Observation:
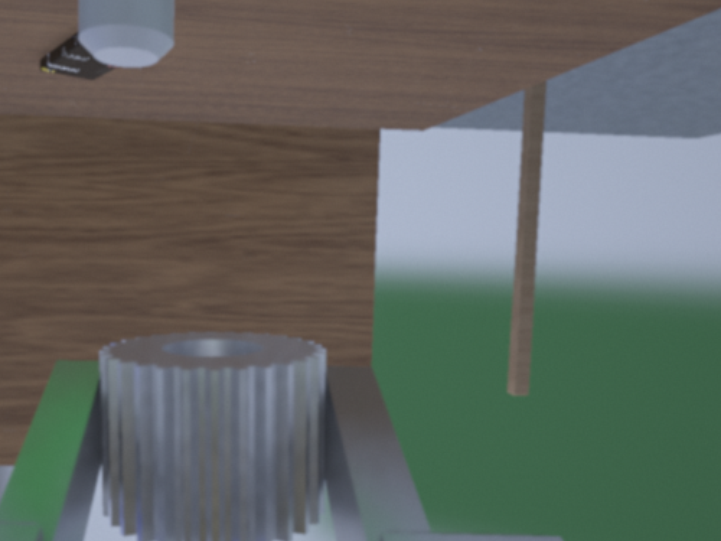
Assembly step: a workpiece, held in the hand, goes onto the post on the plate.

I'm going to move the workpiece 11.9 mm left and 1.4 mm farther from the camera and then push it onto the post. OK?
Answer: Yes. It's already straight, so go ahead.

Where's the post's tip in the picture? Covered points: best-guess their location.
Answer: [126, 57]

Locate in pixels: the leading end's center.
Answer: [212, 347]

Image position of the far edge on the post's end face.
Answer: [128, 67]

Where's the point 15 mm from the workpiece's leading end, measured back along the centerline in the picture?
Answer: [213, 457]

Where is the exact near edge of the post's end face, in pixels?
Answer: [123, 47]

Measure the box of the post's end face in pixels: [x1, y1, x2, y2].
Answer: [94, 47, 158, 67]

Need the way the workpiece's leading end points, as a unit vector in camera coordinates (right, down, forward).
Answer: [-0.01, -1.00, -0.07]

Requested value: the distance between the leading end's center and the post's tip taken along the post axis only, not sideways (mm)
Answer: 37.7

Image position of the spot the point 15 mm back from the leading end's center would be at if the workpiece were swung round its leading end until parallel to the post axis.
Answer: [210, 457]

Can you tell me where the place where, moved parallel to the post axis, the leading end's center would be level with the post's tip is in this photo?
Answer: [218, 58]

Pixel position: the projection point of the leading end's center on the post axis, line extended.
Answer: [123, 344]

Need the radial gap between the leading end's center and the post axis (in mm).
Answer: 12.0
